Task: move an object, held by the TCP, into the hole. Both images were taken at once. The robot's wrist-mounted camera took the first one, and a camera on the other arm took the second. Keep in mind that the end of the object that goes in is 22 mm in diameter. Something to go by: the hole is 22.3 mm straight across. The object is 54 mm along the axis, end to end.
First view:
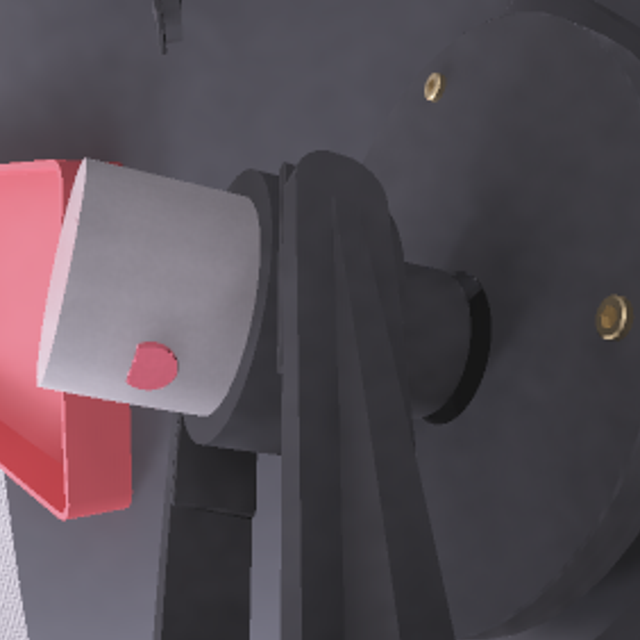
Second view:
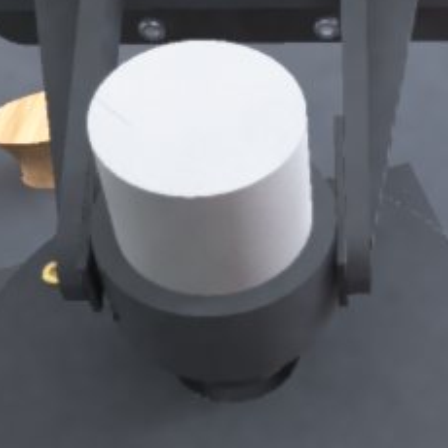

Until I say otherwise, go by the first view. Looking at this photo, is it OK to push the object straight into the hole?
Yes. It's lined up and straight, so slide it straight in.
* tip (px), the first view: [430, 344]
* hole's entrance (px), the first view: [445, 347]
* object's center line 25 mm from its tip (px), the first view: [272, 315]
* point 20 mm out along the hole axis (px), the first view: [324, 324]
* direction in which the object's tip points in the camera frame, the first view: [0.92, 0.22, 0.32]
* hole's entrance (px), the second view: [235, 347]
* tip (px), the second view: [233, 338]
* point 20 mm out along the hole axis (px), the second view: [223, 278]
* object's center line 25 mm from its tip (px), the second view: [219, 248]
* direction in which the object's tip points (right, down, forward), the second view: [-0.04, 0.54, 0.84]
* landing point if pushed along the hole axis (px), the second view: [235, 346]
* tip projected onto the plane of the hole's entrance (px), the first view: [446, 347]

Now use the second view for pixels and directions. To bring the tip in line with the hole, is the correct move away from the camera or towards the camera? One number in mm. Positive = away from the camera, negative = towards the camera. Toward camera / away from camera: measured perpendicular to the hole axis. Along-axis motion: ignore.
0
